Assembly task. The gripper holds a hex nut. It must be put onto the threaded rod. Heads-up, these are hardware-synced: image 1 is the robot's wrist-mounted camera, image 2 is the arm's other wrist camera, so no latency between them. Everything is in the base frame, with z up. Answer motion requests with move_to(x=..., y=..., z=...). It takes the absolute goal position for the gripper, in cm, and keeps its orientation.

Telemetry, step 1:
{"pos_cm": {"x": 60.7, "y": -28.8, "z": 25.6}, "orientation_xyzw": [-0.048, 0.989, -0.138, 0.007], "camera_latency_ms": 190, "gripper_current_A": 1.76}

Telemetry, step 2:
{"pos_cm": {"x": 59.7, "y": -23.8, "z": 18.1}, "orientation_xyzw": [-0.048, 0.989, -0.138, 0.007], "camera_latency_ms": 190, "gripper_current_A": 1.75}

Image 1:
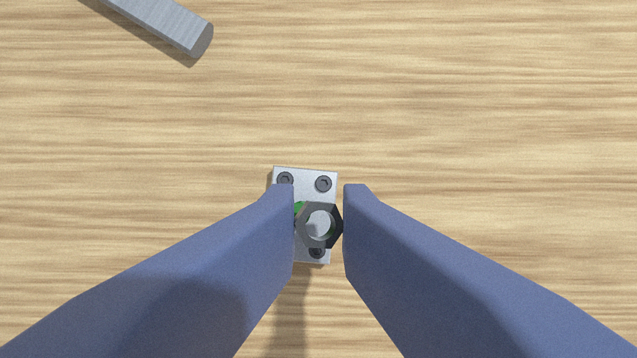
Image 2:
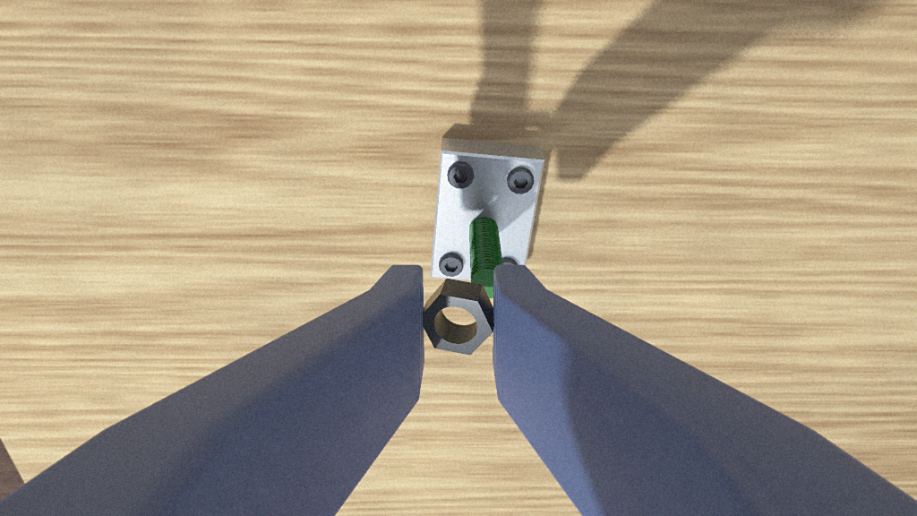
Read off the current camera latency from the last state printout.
190 ms
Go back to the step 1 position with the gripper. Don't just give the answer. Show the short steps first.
Now at {"x": 59.7, "y": -23.8, "z": 18.1}
Move by {"x": 1.0, "y": -5.0, "z": 7.5}
x: 59.7 + 1.0 = 60.7
y: -23.8 - 5.0 = -28.8
z: 18.1 + 7.5 = 25.6
Answer: move_to(x=60.7, y=-28.8, z=25.6)
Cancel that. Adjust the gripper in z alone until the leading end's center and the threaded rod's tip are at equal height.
move_to(x=59.7, y=-23.8, z=16.9)
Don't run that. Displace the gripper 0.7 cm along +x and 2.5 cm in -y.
move_to(x=60.4, y=-26.3, z=18.1)
